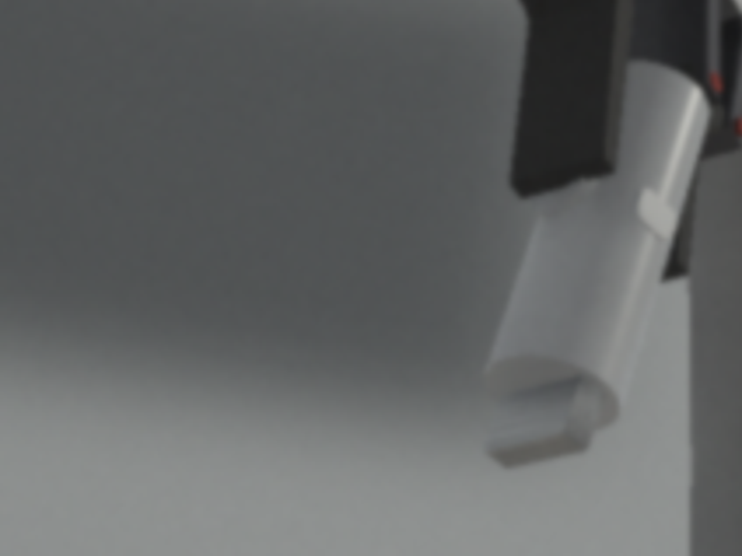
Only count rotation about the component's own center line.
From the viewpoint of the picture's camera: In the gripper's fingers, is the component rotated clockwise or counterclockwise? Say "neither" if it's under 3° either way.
Counterclockwise
